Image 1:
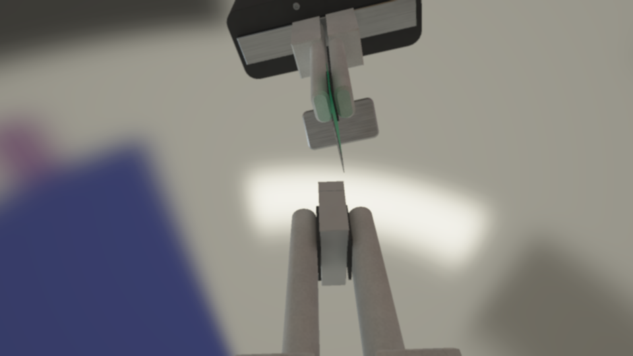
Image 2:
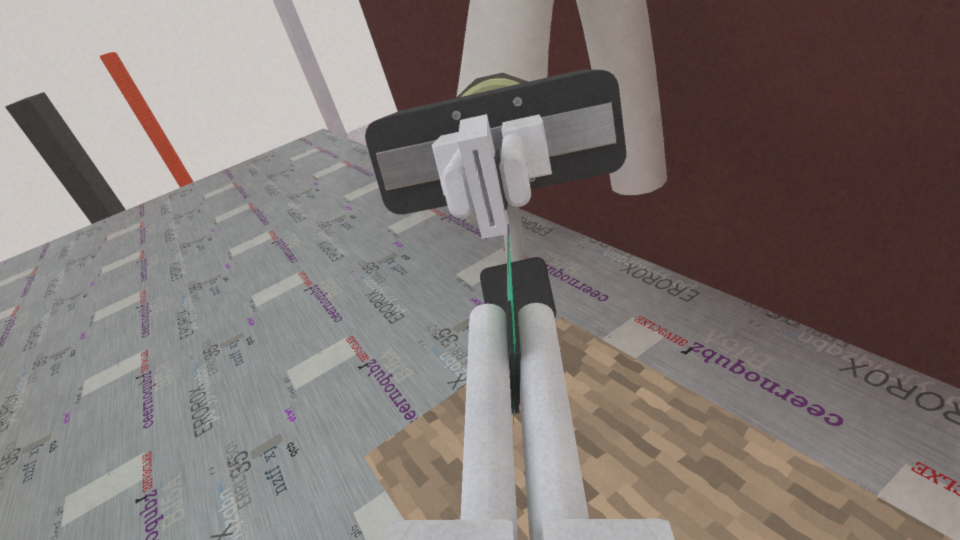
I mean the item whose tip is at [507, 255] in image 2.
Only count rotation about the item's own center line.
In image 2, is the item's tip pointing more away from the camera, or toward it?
Away
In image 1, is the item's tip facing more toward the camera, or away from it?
Toward
